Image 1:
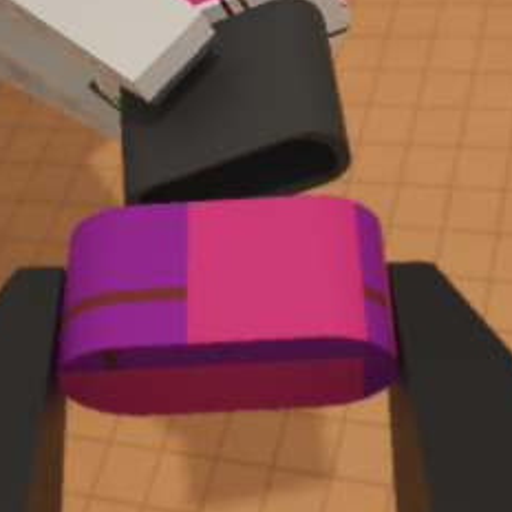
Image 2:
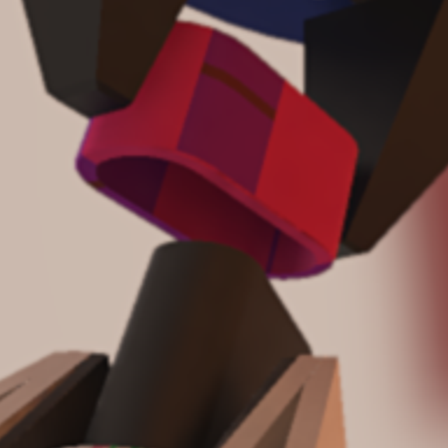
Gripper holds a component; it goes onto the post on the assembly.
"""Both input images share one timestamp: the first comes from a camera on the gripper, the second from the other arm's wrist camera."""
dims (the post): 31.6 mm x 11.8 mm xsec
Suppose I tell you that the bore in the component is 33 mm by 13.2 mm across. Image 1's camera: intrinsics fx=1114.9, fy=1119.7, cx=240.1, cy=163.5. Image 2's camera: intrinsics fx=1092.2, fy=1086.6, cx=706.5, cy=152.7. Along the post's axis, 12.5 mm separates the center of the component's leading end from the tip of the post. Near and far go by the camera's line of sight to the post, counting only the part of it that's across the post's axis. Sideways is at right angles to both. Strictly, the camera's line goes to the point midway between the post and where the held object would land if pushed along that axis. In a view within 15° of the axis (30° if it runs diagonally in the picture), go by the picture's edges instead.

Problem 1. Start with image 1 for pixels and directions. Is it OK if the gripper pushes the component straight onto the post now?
Not yet. Swing the component's back end 4° to the right, pivoting on its leading end. Roll it 20° anticlockwise, as seen from its back end. Move the component 2 mm to the right and 6 mm further from the camera. Then push it straight on.
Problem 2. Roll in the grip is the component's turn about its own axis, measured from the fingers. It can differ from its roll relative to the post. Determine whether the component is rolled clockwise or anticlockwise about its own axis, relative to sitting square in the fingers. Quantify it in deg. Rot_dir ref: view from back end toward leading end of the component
5° anticlockwise
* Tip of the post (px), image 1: (235, 186)
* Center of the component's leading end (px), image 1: (225, 240)
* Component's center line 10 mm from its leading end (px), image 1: (226, 314)
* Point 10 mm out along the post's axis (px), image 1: (243, 249)
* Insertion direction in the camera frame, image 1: [-0.09, -0.78, 0.61]
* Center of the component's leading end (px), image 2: (214, 220)
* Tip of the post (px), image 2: (238, 308)
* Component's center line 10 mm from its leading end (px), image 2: (232, 153)
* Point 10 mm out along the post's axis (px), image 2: (259, 237)
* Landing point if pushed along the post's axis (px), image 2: (185, 308)
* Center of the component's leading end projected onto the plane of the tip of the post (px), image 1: (217, 159)
